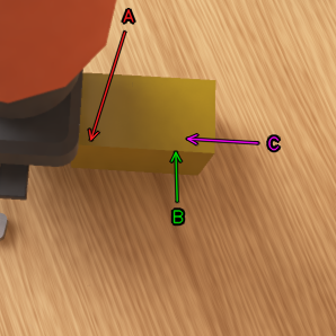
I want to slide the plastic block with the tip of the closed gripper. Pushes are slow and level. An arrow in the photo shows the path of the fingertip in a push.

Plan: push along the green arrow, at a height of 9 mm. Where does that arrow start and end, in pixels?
From (177, 201) to (175, 152)

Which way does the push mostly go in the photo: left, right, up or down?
up

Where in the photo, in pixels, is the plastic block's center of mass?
(139, 126)

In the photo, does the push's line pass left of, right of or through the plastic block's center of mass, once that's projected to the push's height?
Right of it

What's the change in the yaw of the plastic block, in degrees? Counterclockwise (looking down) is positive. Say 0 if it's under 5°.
25
